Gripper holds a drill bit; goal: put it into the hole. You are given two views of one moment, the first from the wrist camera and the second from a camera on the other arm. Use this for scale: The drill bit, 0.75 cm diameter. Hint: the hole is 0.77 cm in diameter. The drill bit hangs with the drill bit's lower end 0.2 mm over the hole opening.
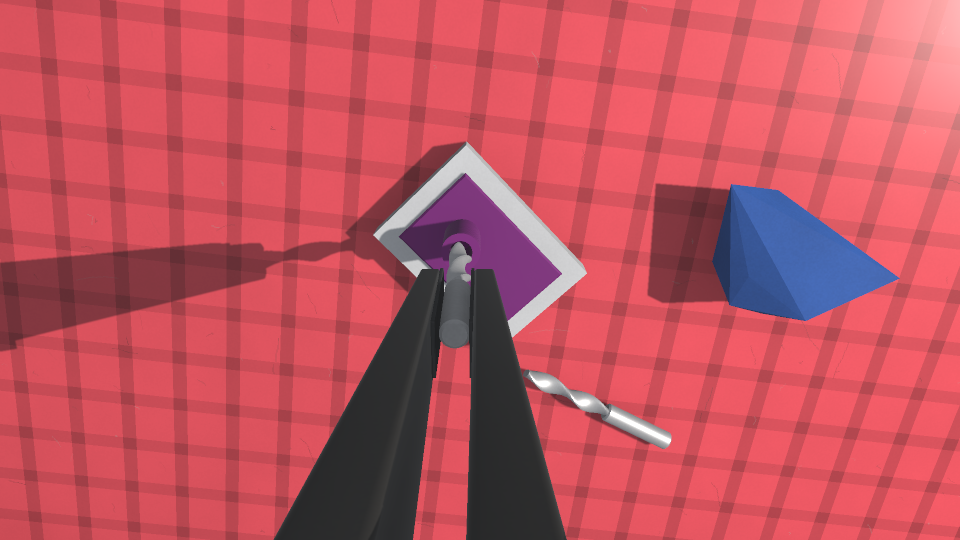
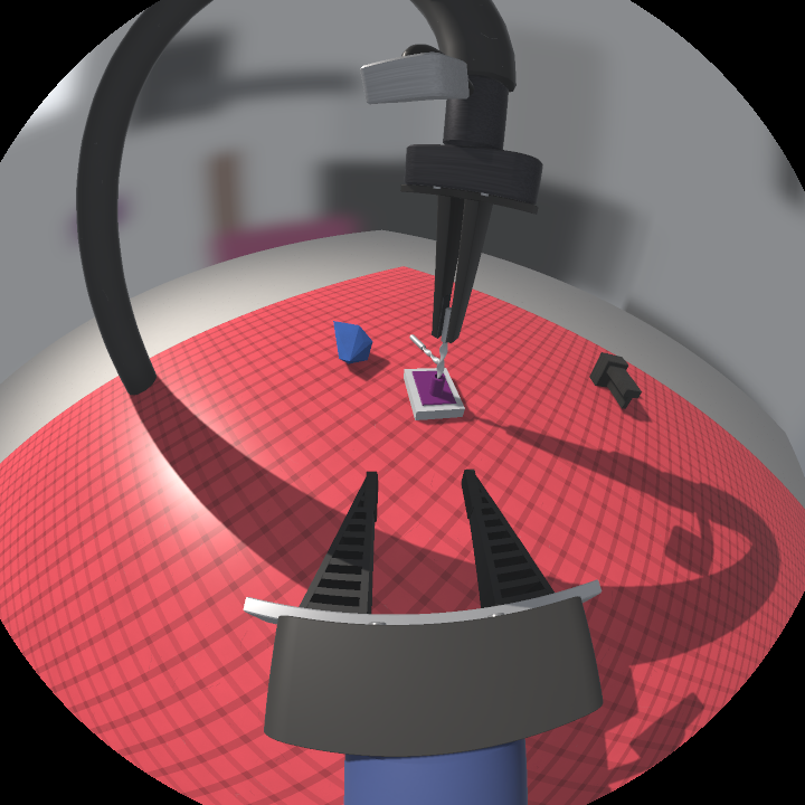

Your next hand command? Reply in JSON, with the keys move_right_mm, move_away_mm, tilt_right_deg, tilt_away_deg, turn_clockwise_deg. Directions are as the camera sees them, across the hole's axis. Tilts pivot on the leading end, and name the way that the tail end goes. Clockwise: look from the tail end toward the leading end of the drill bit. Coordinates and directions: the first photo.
{"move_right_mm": 0.0, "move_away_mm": 0.0, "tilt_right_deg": 0, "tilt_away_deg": 0, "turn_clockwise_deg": 0}
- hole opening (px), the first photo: (460, 252)
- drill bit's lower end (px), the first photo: (460, 252)
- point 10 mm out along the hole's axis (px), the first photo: (459, 261)
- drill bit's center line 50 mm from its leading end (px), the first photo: (456, 306)
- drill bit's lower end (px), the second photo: (438, 376)
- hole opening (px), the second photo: (438, 376)
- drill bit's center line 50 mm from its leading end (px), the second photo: (447, 328)
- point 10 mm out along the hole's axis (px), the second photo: (440, 367)
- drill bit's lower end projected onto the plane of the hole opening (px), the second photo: (438, 376)
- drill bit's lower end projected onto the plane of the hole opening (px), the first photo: (460, 252)
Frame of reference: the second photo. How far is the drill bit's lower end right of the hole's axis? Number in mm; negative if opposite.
0.0
